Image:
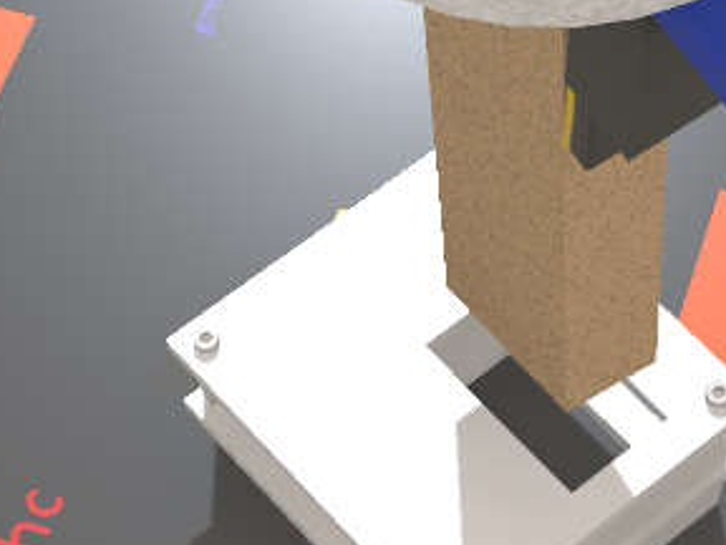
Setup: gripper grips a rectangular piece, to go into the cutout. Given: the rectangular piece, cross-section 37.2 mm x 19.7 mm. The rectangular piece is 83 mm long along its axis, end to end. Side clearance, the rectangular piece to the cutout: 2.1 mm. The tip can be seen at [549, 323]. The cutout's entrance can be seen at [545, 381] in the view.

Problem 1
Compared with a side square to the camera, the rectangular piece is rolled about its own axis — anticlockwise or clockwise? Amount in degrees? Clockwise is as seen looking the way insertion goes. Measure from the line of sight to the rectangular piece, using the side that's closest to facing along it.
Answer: anticlockwise, 35°
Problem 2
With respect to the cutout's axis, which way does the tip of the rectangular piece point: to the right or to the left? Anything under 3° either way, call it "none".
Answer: none
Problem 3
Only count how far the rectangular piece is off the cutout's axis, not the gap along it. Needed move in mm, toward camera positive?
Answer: 3.1 mm
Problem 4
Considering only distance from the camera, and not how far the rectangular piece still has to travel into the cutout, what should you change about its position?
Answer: Move it closer to the camera
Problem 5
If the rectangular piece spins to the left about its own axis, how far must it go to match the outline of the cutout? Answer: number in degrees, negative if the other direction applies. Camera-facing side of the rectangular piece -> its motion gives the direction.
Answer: -6
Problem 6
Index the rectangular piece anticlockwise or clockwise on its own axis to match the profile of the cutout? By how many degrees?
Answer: anticlockwise, 6°
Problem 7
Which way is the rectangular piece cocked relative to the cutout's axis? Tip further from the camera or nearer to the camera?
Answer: nearer
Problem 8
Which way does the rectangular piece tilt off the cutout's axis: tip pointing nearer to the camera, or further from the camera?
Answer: nearer
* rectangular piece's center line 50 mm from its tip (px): [545, 98]
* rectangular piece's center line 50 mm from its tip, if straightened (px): [555, 139]
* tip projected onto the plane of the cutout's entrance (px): [548, 367]
